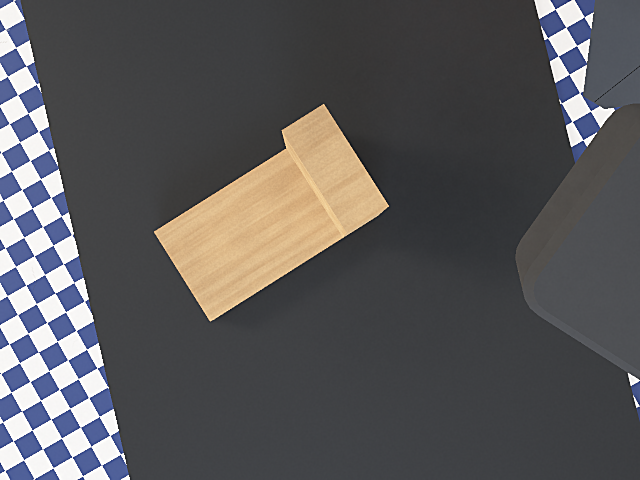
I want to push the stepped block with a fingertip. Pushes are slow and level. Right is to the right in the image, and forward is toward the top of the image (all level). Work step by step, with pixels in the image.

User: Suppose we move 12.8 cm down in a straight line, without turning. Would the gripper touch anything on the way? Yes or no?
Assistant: Path of the gripper's tip: (601, 86) to (506, 146)
Height above the table: 14.4 cm to 1.7 cm
Nothing is in the way.
Answer: No
